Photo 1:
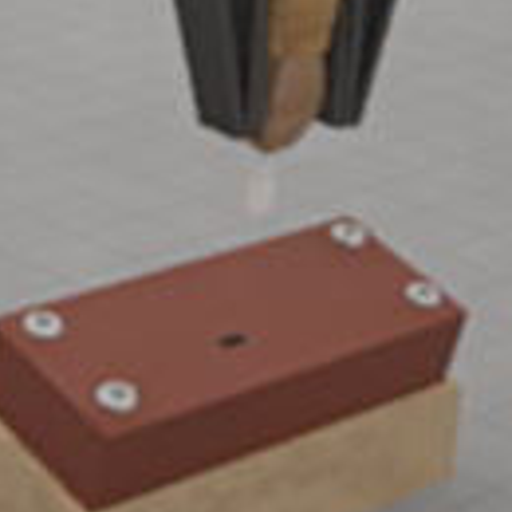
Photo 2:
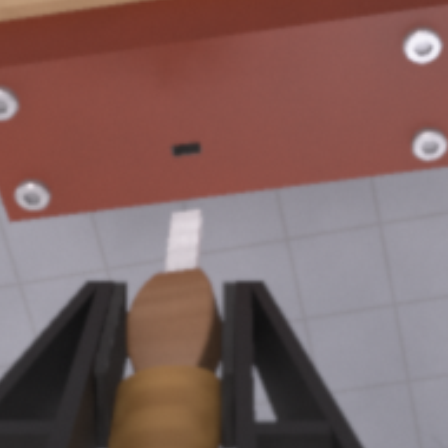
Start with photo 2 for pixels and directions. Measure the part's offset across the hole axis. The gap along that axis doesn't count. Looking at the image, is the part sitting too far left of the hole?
No

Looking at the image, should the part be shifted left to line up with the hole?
Yes

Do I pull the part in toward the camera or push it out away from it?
Push it out away from the camera, 4 mm.

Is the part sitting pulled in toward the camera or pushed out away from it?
Pulled in toward the camera, 4 mm.

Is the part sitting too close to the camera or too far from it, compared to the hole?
Too close
